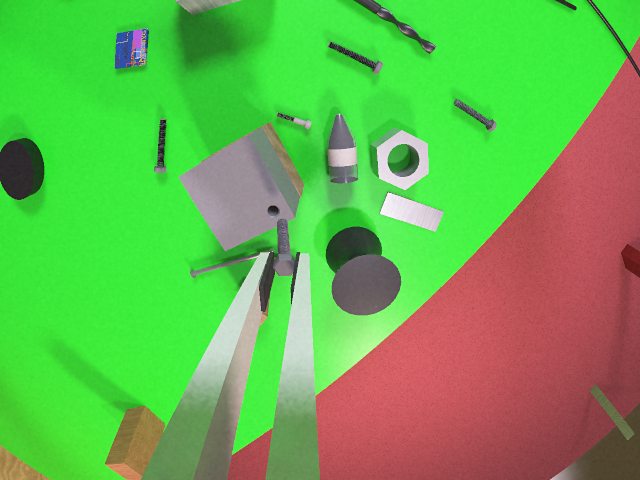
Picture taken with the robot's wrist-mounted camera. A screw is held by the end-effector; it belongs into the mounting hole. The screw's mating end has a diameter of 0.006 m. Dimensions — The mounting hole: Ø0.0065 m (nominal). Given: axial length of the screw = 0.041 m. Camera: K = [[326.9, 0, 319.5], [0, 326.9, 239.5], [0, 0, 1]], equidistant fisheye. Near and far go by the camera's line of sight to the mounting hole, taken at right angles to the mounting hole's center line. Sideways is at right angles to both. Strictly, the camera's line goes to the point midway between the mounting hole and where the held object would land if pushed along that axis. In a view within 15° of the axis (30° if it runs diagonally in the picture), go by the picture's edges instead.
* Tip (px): [282, 223]
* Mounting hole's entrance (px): [272, 211]
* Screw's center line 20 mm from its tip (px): [283, 242]
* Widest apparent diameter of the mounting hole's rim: 11 px
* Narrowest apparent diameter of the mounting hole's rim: 11 px
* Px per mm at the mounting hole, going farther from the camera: 1.6
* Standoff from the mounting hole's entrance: 9.7 mm
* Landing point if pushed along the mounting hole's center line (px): [284, 216]
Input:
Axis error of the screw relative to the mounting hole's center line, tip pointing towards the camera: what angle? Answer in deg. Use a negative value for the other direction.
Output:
2.3
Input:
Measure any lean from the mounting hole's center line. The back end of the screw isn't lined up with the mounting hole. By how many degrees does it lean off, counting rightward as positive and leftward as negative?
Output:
+9.6°
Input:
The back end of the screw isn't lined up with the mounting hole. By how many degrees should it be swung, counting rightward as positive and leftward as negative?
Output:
-9.6°
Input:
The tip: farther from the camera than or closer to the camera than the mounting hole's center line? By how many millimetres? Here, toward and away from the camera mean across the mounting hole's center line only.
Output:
0.5 mm farther
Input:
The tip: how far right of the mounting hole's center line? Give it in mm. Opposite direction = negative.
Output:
7.1
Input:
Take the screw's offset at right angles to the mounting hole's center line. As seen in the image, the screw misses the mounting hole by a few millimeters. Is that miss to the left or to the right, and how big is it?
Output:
To the right, 7.1 mm
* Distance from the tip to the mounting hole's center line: 7.1 mm
